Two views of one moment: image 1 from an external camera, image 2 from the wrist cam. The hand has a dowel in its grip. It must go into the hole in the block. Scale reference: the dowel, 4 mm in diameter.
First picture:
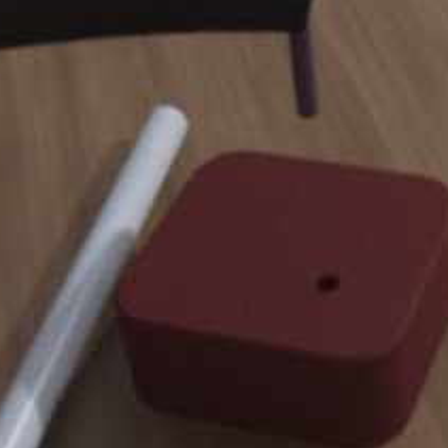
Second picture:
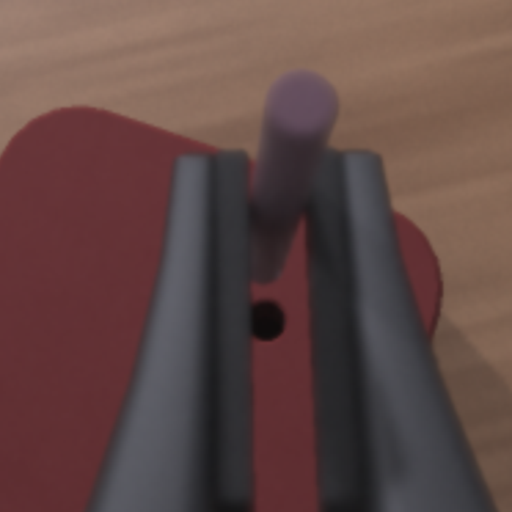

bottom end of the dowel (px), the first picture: [308, 113]
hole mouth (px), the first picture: [326, 283]
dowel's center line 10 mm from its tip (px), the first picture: [303, 66]
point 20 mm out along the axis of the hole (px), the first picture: [318, 204]
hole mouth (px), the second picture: [266, 321]
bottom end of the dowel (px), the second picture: [262, 263]
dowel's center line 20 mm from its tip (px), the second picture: [274, 217]
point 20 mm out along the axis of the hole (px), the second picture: [266, 296]
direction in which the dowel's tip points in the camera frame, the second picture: [-0.02, 0.37, 0.93]
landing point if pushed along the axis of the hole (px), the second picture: [263, 322]
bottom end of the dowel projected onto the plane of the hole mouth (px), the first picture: [325, 282]
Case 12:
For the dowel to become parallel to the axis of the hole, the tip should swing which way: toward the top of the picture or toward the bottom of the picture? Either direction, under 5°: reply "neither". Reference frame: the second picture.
neither
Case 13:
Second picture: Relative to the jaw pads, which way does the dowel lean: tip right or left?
left
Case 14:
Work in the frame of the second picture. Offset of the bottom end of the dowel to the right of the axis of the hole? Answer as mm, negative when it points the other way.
-0.4
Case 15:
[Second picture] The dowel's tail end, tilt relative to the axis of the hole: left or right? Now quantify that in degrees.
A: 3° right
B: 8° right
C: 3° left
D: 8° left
A
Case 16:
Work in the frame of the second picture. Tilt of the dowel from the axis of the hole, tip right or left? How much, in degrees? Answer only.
3° left
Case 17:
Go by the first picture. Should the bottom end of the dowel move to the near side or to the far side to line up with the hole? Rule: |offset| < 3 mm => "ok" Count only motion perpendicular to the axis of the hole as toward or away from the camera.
ok
